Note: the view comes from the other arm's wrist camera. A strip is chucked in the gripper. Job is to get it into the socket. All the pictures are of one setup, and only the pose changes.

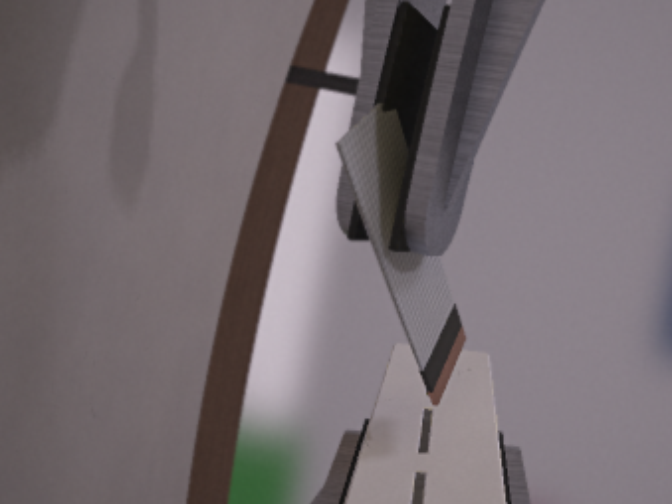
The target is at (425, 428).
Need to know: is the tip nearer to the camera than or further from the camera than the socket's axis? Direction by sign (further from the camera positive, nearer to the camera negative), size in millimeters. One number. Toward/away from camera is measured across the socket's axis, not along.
-0.3
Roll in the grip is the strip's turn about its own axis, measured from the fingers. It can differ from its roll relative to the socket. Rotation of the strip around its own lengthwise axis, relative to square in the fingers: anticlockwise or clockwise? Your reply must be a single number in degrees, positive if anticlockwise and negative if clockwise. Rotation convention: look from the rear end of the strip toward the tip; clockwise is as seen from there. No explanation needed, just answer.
4.6
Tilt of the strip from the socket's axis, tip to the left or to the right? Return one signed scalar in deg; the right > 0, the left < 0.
18.9
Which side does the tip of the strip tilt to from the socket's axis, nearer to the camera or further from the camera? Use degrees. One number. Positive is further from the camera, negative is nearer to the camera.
22.2
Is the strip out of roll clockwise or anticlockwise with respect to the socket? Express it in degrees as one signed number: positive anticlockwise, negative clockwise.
-18.6
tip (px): (450, 370)
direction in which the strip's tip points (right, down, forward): [0.21, 0.80, 0.57]

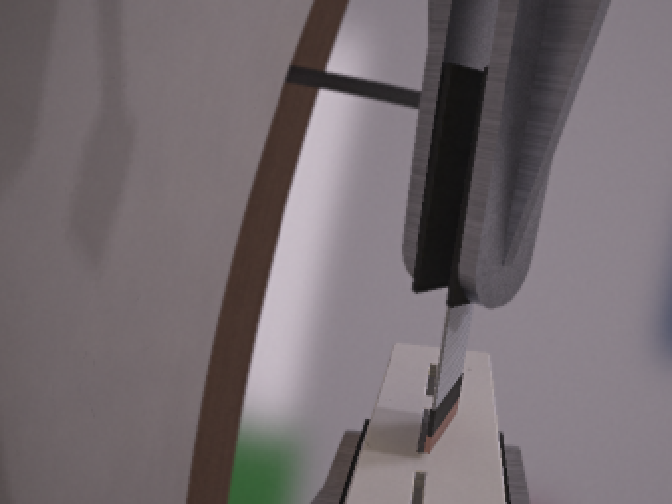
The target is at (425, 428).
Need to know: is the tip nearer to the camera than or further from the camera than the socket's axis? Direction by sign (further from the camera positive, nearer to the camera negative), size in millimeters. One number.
-3.5
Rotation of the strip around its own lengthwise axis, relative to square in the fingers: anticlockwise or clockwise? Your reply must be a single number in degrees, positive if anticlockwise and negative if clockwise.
22.9
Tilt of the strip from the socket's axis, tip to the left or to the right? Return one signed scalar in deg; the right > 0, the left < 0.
-2.6
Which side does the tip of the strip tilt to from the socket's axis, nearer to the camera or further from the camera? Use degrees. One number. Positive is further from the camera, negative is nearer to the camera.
1.7
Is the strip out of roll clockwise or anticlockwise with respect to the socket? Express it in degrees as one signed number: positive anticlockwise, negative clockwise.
-15.4
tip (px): (441, 431)
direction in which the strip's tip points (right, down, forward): [-0.16, 0.95, 0.25]

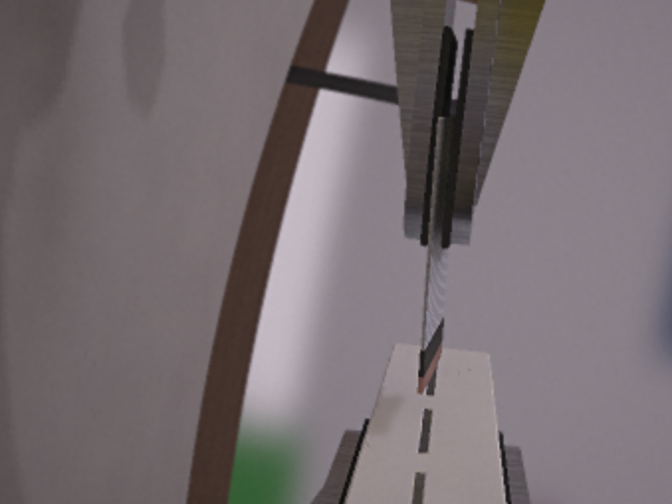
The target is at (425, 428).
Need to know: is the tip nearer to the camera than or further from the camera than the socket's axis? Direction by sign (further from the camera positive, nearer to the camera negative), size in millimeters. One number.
8.1
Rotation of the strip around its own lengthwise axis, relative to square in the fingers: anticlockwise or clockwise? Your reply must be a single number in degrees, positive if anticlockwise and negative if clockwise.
-6.3
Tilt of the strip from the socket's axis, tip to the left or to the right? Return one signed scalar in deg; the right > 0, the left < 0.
1.4
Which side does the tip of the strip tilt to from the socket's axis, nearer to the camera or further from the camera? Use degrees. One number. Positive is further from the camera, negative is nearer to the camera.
4.2
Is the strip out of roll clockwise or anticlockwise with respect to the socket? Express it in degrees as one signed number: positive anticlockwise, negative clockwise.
-9.2
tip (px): (430, 373)
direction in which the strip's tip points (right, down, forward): [-0.10, 0.95, 0.30]

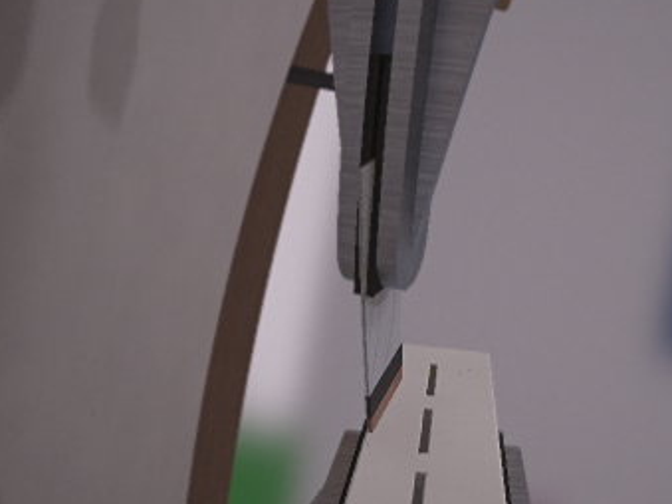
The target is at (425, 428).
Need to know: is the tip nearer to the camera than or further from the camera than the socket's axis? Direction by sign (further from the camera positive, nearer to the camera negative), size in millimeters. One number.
3.6
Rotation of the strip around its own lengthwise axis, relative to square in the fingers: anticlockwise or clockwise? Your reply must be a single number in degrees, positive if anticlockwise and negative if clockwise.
0.1
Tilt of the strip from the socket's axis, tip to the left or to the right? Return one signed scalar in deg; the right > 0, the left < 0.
3.7
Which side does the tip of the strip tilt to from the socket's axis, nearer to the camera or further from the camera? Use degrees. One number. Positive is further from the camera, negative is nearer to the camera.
15.0
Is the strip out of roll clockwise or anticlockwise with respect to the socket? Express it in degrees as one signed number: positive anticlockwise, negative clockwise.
-13.1
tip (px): (386, 403)
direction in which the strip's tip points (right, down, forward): [-0.07, 0.88, 0.48]

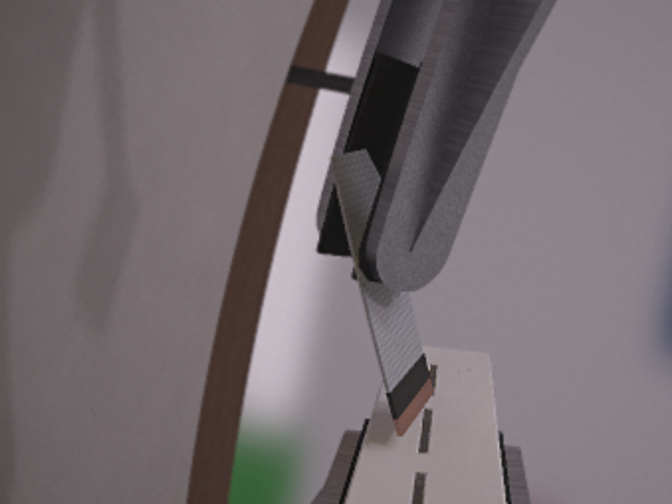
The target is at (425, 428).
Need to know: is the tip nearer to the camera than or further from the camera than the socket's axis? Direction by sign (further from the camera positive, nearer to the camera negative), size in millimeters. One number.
0.3
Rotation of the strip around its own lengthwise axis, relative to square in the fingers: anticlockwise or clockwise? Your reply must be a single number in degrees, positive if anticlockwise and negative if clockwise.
33.0
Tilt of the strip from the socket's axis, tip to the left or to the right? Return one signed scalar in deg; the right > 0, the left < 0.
17.3
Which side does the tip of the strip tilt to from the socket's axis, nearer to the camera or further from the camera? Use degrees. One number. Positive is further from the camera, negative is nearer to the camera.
0.1
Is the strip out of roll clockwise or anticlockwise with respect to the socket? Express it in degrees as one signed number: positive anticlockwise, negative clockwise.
-16.7
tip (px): (417, 413)
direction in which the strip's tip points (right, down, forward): [0.18, 0.95, 0.24]

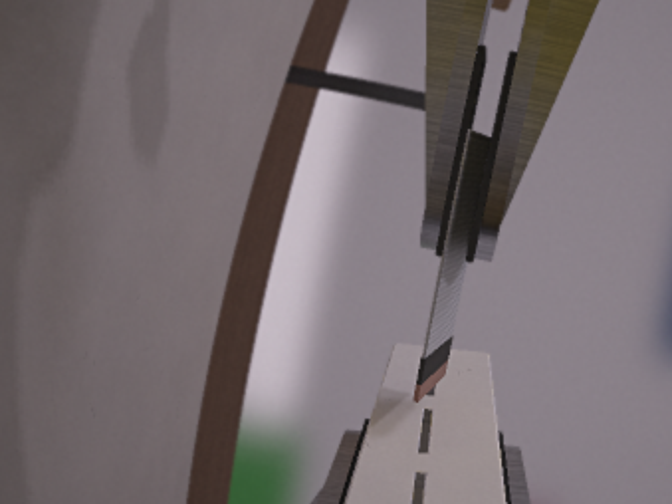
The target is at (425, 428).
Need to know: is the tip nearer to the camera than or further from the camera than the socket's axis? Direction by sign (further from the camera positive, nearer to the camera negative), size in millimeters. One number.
6.6
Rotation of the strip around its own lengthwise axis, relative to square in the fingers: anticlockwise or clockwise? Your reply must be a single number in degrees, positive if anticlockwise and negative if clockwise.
-13.5
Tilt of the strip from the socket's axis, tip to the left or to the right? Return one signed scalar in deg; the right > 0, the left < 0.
-5.2
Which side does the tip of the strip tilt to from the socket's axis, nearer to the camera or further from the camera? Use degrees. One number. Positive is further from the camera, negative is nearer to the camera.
-2.1
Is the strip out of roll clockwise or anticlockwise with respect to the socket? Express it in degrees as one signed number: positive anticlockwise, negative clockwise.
-16.0
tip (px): (430, 387)
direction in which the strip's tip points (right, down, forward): [-0.20, 0.96, 0.18]

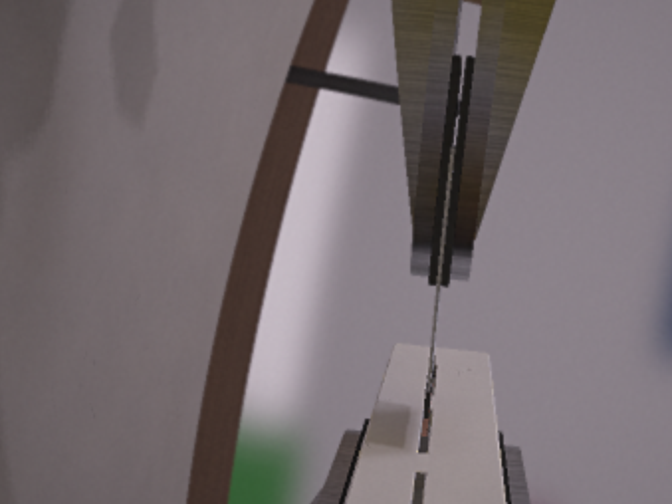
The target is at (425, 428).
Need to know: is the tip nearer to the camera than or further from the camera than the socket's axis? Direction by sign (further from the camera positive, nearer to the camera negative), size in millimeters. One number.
0.0
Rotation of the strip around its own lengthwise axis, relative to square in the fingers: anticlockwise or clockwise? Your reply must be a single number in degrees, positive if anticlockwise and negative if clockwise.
0.0
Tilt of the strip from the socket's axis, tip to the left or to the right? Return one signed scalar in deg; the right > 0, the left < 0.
0.0
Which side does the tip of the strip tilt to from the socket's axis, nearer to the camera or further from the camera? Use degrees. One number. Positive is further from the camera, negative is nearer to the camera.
0.0
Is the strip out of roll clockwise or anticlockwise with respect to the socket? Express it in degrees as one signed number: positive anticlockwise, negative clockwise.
0.0
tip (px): (426, 414)
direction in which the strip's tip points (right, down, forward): [-0.12, 0.97, 0.23]

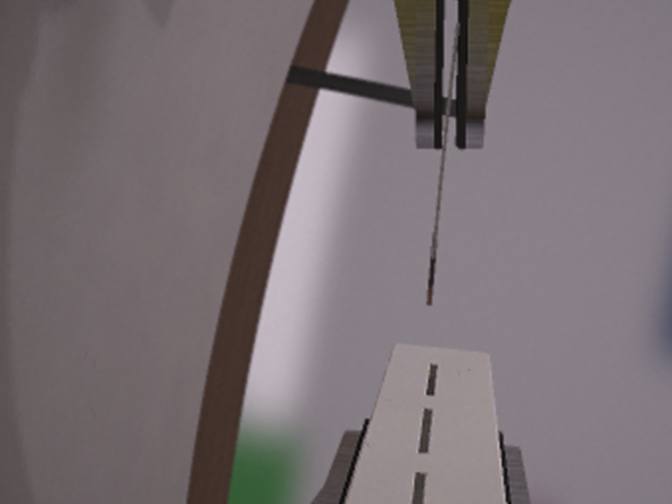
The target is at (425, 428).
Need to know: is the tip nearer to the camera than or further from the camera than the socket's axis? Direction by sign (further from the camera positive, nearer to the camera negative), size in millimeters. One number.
12.1
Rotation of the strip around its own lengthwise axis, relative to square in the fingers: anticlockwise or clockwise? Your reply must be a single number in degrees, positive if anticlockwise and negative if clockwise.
-0.6
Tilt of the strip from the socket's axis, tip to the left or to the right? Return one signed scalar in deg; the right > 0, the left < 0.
0.3
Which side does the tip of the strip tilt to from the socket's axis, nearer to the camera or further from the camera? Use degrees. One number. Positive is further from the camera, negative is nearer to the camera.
5.8
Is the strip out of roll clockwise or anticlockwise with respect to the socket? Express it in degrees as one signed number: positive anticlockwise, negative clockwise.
2.1
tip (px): (430, 288)
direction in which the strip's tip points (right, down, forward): [-0.12, 0.94, 0.32]
